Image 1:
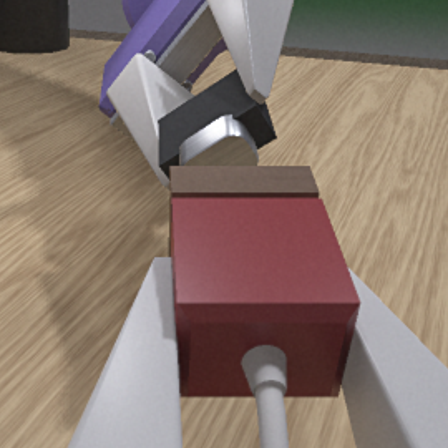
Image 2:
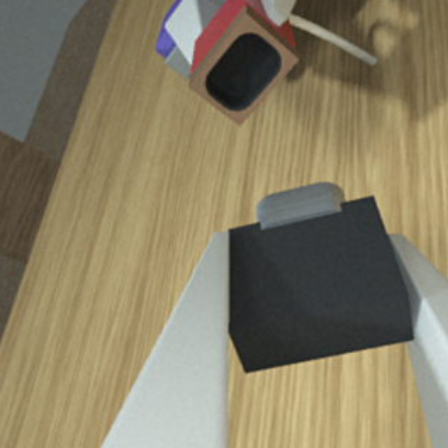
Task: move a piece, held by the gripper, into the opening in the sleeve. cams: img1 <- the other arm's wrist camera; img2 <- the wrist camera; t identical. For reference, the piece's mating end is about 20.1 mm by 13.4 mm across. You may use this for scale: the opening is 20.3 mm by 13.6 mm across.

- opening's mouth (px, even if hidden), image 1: (236, 210)
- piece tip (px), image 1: (219, 167)
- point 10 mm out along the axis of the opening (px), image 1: (231, 184)
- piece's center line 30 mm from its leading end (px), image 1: (211, 119)
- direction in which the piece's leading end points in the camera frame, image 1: [0.00, 0.62, -0.79]
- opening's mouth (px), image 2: (243, 73)
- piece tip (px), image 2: (301, 211)
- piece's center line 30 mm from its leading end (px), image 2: (316, 301)
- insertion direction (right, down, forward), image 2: [-0.03, -0.62, 0.78]
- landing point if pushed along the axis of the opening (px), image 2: (285, 116)
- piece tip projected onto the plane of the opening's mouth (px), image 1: (238, 283)
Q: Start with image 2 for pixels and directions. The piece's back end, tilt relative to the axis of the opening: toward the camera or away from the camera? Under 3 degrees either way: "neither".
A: neither
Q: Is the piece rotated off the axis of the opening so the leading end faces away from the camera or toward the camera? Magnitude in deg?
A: 0 degrees
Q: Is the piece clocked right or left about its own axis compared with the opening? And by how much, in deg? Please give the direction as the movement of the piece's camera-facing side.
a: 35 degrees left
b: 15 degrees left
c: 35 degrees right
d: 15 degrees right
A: c
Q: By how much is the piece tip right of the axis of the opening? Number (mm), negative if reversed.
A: +11
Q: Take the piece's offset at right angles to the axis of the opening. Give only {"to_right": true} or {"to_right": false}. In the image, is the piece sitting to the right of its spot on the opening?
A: {"to_right": true}
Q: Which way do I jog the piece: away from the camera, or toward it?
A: toward
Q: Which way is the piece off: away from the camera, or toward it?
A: away
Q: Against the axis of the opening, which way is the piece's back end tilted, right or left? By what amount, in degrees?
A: 0 degrees
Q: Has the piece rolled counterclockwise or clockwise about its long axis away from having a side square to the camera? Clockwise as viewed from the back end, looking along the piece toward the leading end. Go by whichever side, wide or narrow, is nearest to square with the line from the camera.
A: counterclockwise
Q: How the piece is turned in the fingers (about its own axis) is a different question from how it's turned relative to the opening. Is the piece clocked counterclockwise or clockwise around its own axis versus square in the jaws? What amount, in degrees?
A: counterclockwise, 17 degrees
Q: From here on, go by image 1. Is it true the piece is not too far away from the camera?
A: No
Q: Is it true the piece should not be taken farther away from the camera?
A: Yes
